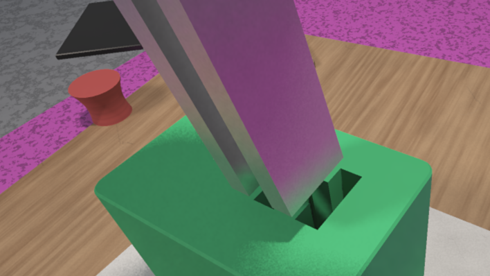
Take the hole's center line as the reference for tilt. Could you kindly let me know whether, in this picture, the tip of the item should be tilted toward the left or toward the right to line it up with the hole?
The tip should be tilted toward the left.
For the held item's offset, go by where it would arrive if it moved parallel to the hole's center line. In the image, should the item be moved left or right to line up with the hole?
Right
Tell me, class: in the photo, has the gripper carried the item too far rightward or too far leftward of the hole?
It has carried it too far leftward.
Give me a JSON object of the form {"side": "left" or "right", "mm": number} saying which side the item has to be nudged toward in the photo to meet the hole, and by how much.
{"side": "right", "mm": 4.8}
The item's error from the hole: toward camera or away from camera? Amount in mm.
Toward camera, 4.1 mm.
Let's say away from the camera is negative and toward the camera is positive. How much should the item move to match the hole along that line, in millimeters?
-4.1 mm
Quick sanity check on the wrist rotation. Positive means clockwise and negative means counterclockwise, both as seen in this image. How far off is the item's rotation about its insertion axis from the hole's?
3°
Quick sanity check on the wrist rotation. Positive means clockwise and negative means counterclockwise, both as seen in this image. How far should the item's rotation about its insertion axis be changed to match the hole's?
-3°
